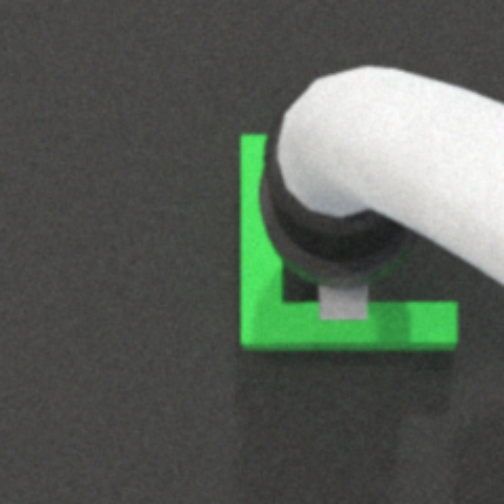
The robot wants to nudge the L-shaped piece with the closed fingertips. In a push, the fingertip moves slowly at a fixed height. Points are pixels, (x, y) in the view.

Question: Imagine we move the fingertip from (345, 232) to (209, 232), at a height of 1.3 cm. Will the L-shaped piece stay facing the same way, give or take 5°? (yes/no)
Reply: no
